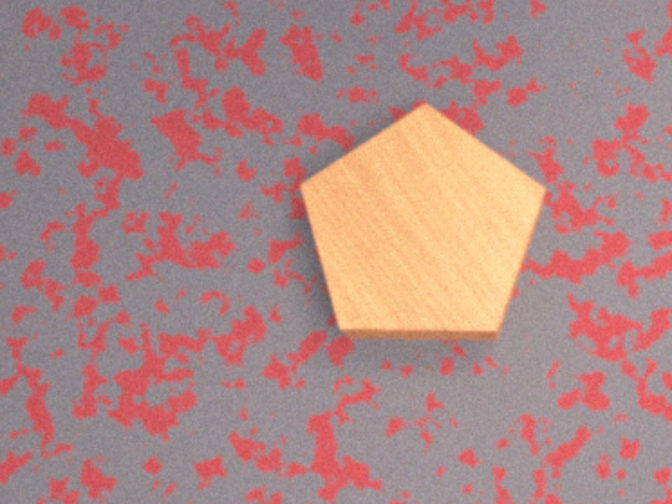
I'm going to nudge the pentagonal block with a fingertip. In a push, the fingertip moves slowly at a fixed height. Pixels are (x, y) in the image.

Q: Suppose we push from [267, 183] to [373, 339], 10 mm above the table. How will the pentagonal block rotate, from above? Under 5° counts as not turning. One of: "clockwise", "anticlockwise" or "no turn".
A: anticlockwise
